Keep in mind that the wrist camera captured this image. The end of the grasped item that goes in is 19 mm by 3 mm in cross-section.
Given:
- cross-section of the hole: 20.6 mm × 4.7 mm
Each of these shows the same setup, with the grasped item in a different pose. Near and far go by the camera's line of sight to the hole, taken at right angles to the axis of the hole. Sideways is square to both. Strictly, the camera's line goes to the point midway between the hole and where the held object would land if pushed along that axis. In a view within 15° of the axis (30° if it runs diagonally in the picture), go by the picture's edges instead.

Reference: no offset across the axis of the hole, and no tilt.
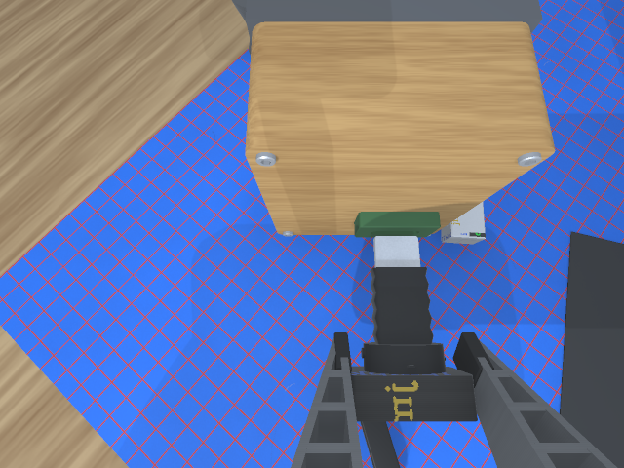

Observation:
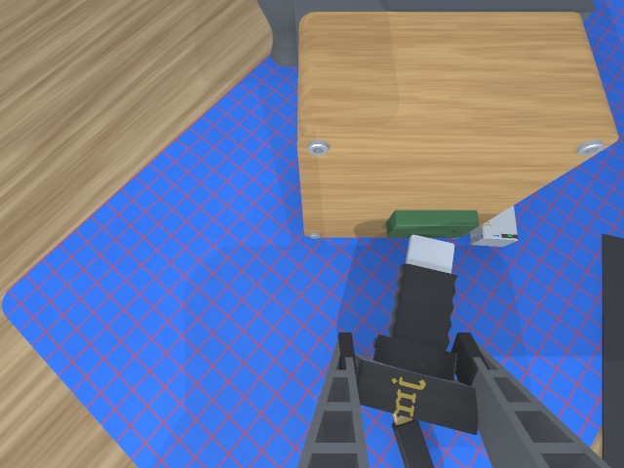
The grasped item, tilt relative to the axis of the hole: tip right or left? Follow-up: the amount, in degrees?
Right, 13 degrees

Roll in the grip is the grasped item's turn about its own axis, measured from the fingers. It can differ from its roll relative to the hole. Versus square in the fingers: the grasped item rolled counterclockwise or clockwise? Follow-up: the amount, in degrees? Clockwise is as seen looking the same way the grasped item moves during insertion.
0 degrees

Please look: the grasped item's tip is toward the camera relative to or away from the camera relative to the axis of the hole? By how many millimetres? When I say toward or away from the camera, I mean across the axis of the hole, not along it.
Away, 4.2 mm
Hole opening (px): (430, 232)

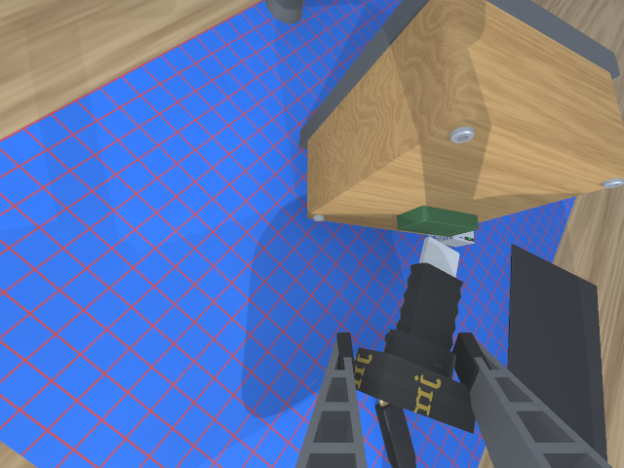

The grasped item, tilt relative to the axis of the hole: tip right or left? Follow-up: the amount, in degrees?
Right, 14 degrees

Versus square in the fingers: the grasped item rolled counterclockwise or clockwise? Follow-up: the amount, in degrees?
Clockwise, 25 degrees

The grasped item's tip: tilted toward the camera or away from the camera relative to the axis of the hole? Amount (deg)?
Away, 15 degrees

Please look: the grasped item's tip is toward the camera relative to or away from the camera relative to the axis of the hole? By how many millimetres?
Toward, 1.3 mm
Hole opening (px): (438, 229)
